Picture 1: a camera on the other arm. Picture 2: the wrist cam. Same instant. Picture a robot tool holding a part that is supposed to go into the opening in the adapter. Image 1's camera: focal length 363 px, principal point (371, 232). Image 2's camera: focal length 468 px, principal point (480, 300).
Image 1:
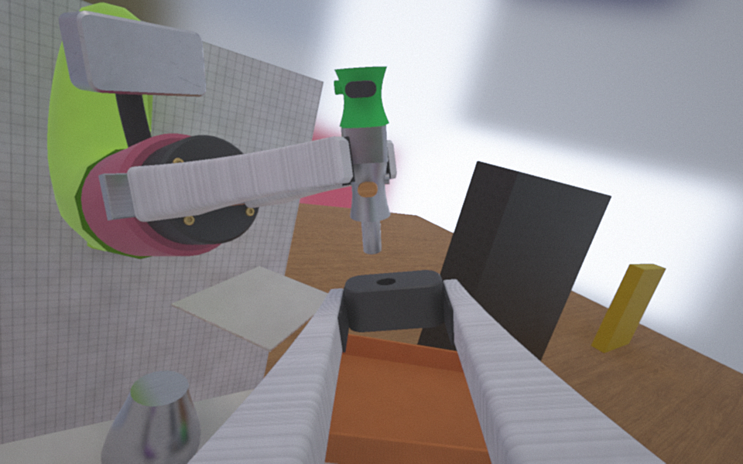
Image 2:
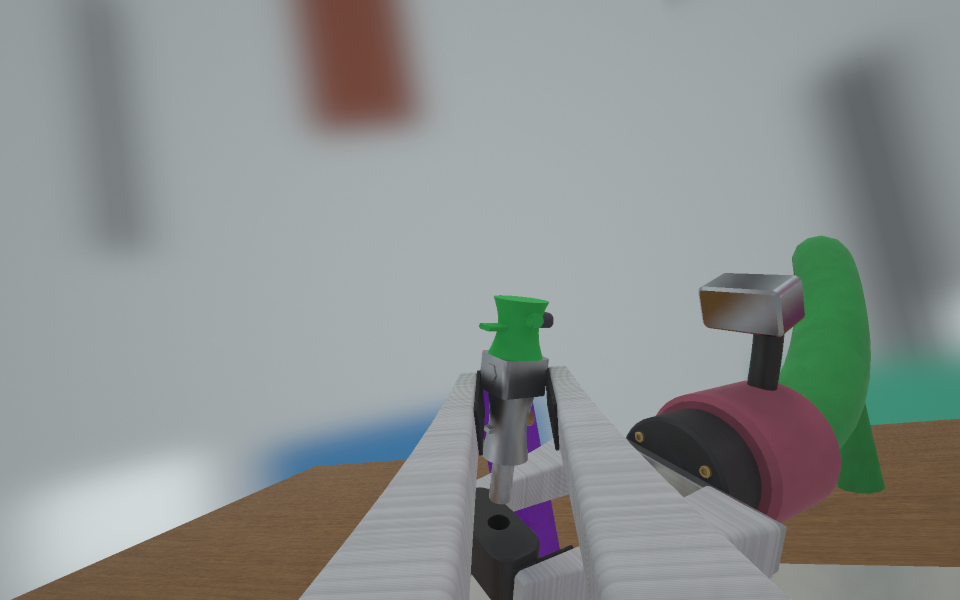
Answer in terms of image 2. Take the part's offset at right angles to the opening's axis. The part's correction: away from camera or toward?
Away from the camera.
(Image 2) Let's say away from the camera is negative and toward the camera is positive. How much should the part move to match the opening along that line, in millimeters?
-4.9 mm
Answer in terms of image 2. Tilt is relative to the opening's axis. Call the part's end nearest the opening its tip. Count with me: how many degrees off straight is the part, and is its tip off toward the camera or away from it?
7 degrees, toward the camera.
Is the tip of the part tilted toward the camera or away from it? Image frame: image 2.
toward
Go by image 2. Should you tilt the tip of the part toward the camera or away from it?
away
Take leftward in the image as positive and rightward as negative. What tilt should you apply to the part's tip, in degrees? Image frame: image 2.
-6°
